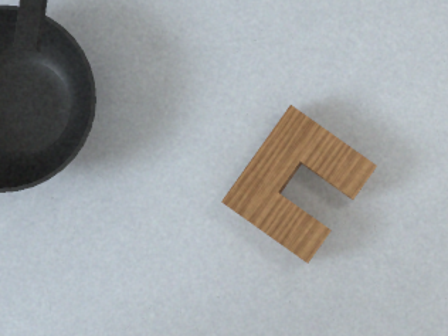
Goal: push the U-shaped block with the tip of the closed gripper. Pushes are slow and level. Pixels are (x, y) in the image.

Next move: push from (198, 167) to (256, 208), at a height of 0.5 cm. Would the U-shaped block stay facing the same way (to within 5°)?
No.
